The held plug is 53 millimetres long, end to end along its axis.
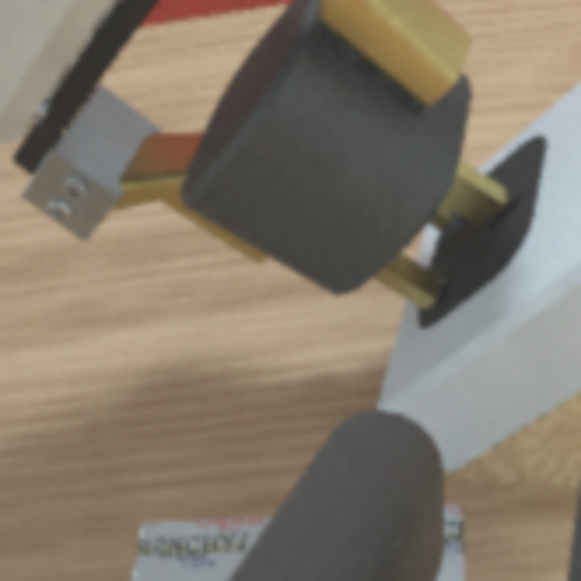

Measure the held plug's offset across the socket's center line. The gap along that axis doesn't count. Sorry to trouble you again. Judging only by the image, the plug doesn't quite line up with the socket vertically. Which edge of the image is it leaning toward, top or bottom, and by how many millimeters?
Bottom, 1.3 mm

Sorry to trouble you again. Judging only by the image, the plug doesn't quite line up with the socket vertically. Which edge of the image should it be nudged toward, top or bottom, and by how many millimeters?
Top, 1.3 mm

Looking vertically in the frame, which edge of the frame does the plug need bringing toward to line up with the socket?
The top edge

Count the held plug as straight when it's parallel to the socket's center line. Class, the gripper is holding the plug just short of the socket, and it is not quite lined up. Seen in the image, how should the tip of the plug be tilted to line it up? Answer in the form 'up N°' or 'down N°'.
down 3°
